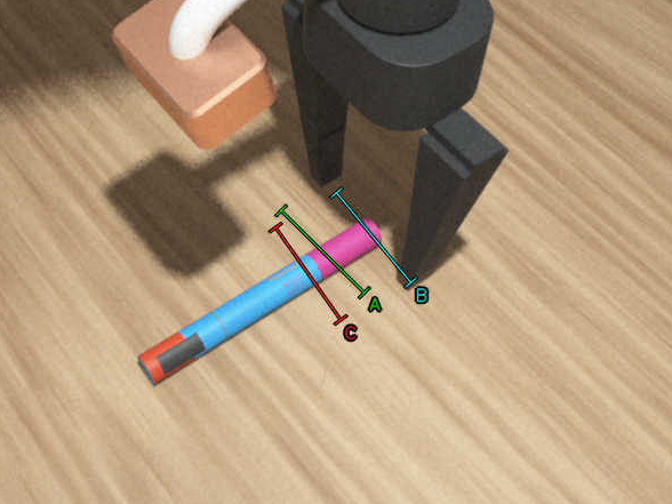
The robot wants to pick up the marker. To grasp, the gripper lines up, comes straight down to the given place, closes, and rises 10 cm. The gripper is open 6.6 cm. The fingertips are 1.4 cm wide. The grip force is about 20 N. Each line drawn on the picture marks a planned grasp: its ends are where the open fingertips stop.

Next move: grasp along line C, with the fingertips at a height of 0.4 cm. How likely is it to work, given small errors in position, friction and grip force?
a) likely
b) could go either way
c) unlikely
a
